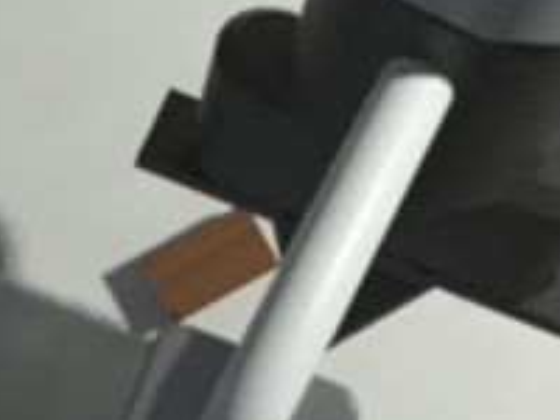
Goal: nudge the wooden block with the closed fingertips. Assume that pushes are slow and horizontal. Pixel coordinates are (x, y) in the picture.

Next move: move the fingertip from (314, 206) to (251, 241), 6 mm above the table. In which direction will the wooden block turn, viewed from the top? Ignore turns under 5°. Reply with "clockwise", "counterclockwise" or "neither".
neither
